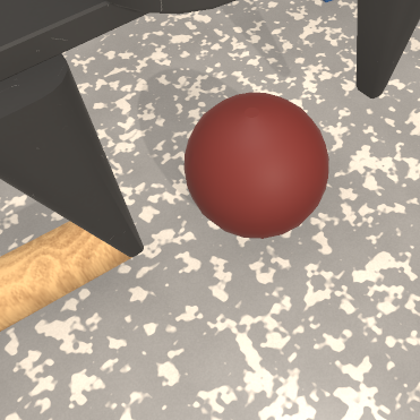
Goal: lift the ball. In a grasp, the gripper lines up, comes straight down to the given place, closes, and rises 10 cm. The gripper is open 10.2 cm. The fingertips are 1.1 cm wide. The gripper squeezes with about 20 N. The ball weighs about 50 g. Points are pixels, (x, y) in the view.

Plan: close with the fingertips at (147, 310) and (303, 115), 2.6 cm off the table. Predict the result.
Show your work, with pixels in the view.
Way in: clear.
The fingers overlap it by 2.8 cm from their tips.
Width at the pads: 5.4 cm
Once gripped, the pads press on it head-on.
Weight: about 50 g
Center of mass: (257, 166), 0.1 cm horizontally from the middle of where it's gripped
The pads can hold that.
Answer: It's held firmly, and lifts cleanly.
